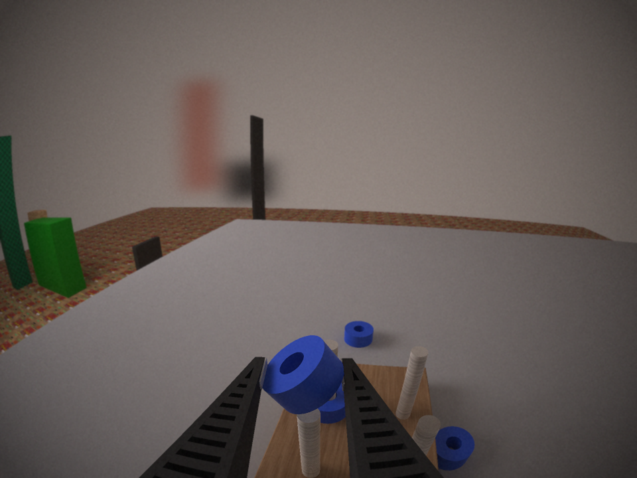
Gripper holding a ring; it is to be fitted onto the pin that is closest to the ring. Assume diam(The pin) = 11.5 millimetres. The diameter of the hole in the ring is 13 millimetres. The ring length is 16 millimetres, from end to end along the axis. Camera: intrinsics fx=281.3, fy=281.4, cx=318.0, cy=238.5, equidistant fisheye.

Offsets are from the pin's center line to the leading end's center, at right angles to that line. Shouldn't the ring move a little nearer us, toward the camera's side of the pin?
Yes
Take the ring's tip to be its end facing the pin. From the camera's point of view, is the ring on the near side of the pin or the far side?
The far side.
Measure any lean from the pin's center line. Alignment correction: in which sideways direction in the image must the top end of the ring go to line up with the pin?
Right
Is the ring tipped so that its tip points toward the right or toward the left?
Its tip points toward the right.
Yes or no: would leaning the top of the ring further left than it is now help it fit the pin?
no
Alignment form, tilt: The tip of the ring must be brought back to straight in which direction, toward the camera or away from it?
The tip must be brought back 3° away from the camera.
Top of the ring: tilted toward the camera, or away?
Away
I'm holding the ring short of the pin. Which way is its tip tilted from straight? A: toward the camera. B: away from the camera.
A
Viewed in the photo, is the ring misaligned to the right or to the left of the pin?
Right
